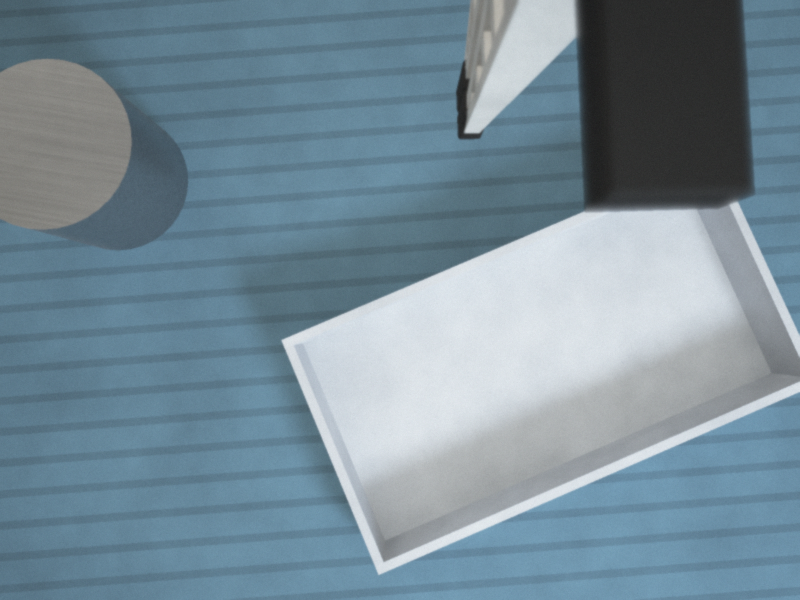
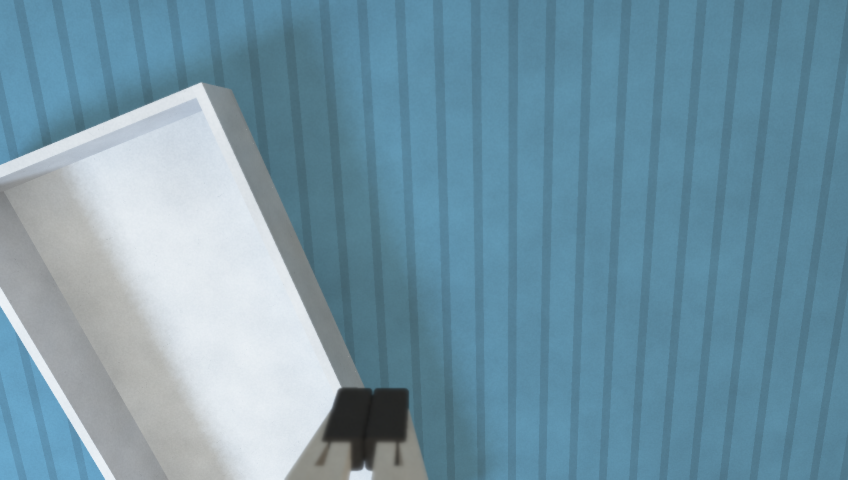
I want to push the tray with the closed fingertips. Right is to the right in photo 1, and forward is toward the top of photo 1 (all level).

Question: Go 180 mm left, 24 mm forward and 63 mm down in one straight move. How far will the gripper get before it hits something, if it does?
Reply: About 157 mm
